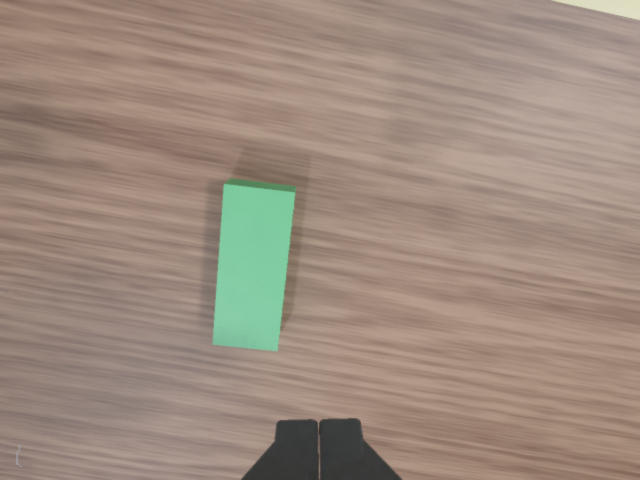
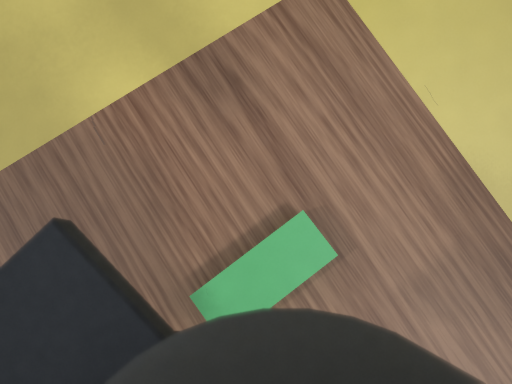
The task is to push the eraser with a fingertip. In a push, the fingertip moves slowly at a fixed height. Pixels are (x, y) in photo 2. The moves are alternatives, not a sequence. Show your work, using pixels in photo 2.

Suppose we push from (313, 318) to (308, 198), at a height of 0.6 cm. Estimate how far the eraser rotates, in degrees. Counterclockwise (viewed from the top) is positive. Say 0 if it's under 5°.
Center of mass: (263, 274)
Looking along the push, its line passes 2.0 cm right of the center of mass.
Pushing on the right turns it counterclockwise.
Answer: 42

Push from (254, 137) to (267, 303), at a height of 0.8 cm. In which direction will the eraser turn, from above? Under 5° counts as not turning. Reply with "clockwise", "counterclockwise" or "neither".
Center of mass: (263, 274)
The line of the push goes through the center of mass.
The fingertip meets that side 32° from head-on, so it slides along it, and the force ends up left of the center of mass.
That turns it clockwise.
Answer: clockwise

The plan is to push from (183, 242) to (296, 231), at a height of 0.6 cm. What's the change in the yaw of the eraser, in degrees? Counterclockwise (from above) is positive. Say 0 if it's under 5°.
Center of mass: (263, 274)
Looking along the push, its line passes 1.6 cm left of the center of mass.
Pushing on the left turns it clockwise.
Answer: -17

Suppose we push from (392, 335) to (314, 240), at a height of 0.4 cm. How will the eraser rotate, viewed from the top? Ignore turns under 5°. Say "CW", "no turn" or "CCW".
Center of mass: (263, 274)
Looking along the push, its line passes 2.5 cm right of the center of mass.
Pushing on the right turns it counterclockwise.
Answer: CCW

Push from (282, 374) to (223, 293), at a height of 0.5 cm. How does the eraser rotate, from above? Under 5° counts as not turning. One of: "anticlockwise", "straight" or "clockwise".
Center of mass: (263, 274)
Looking along the push, its line passes 1.8 cm left of the center of mass.
Pushing on the left turns it clockwise.
Answer: clockwise
